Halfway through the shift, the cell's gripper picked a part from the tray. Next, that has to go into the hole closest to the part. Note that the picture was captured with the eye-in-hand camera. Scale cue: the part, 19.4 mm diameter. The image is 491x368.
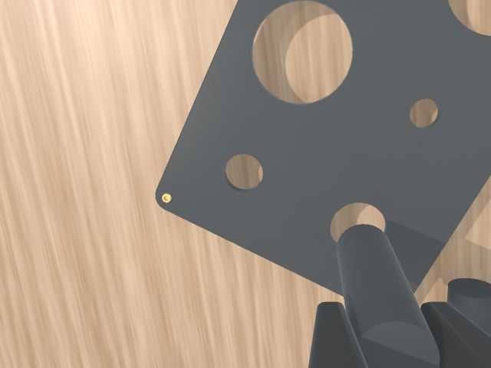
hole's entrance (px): (358, 229)
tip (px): (363, 249)
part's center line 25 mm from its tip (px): (371, 278)
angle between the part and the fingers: 8°
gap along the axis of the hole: 18.9 mm
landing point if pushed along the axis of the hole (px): (357, 231)
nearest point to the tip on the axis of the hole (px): (363, 246)
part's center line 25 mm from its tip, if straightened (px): (371, 278)
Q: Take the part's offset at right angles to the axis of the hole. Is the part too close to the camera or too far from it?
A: Too far
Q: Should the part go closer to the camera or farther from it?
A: Closer
